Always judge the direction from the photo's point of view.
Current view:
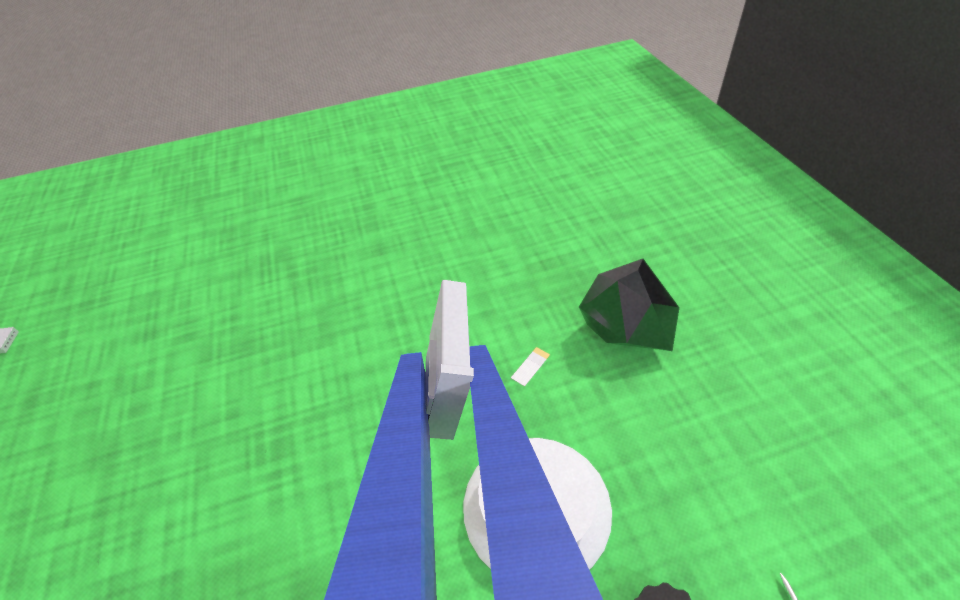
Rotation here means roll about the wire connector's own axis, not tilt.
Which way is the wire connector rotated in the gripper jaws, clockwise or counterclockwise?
Clockwise
